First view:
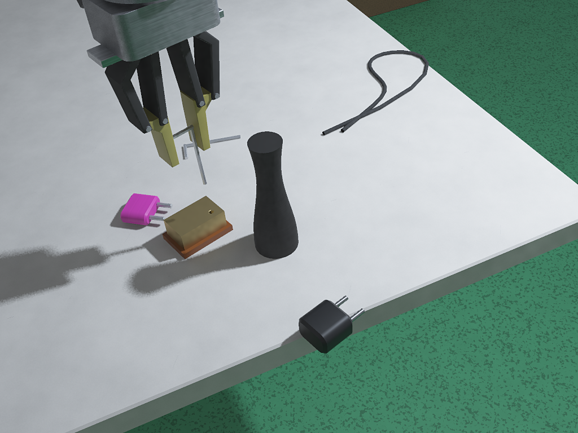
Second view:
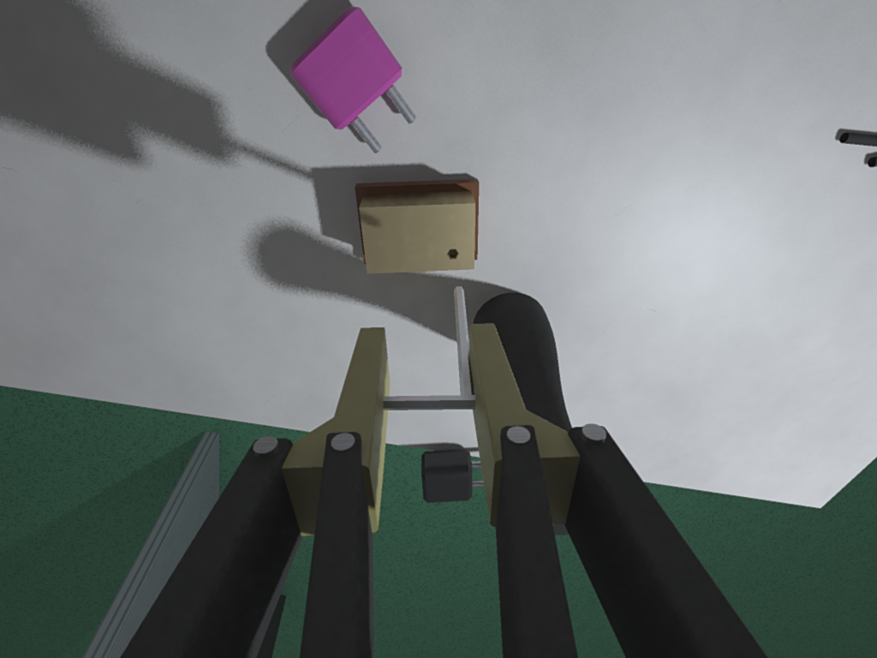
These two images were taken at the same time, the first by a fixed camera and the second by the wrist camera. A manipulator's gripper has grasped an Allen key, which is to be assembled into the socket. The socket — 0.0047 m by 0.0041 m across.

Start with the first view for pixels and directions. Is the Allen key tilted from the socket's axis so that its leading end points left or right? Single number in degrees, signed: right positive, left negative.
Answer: +2
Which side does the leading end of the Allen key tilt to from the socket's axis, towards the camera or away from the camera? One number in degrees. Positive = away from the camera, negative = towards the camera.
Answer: +1
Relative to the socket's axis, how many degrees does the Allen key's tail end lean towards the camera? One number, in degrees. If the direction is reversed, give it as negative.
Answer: +1
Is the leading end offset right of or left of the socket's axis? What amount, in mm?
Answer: 0 mm
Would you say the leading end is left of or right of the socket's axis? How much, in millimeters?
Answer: 0 mm
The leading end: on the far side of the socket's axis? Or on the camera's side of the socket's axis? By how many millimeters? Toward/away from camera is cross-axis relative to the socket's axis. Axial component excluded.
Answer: 0 mm
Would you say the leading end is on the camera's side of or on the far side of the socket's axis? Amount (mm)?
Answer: 0 mm
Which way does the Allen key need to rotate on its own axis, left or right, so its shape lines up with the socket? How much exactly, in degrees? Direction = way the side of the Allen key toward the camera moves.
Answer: Hard to tell from this view: probably between 12° left and 17° right. I'd look again from closer, or from another side.
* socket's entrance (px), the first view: (211, 211)
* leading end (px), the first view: (205, 183)
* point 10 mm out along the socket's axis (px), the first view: (209, 203)
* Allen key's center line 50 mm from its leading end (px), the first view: (194, 140)
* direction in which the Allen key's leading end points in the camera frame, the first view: [0.10, 0.70, 0.70]
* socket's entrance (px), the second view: (452, 254)
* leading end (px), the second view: (458, 290)
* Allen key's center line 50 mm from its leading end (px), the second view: (465, 370)
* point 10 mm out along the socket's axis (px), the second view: (454, 263)
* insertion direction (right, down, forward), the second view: [-0.04, -0.54, 0.84]
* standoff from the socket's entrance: 35 mm
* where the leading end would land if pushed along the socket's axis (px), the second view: (452, 253)
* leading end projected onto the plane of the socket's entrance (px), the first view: (211, 211)
